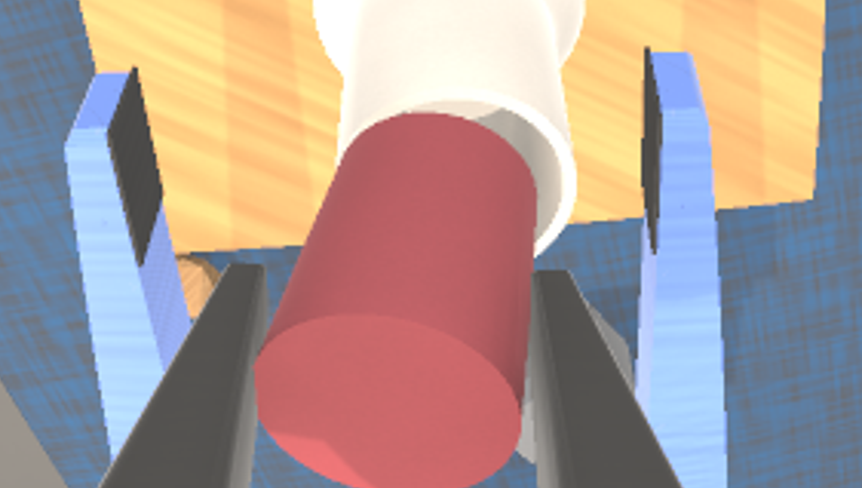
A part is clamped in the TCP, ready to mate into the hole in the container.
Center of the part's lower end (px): (436, 193)
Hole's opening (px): (455, 189)
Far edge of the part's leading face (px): (439, 267)
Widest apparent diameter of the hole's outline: 215 px
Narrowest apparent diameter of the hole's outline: 171 px
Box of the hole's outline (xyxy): [348, 99, 562, 271]
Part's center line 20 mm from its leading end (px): (410, 300)
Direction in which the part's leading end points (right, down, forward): [0.16, -0.54, 0.83]
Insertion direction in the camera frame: [0.00, -0.50, 0.87]
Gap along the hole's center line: 4.3 mm
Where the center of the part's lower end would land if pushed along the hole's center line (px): (436, 174)

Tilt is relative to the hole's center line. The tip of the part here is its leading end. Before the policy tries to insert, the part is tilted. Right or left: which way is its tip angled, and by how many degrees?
Right, 9 degrees

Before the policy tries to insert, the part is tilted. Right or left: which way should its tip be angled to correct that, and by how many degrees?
Left, 9 degrees

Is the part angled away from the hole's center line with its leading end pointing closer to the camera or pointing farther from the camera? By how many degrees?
3° closer

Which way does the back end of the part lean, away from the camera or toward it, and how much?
Away from the camera, 3 degrees.

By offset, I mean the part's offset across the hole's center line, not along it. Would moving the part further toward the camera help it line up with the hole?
No

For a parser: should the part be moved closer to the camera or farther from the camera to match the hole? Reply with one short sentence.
It should be moved farther from the camera.

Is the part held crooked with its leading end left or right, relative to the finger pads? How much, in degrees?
9° right
